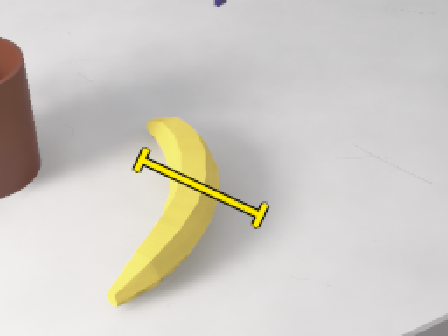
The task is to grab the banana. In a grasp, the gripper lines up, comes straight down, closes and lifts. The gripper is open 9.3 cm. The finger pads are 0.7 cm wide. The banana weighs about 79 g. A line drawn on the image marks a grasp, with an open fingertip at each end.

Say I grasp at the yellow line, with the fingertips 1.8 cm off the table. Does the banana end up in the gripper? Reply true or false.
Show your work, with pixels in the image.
Open fingertips: (141, 160) and (260, 215)
Way in: clear.
The fingers overlap it by 0.9 cm from their tips.
They meet a corner or a slope.
That's too steep for friction to hold.
Answer: false
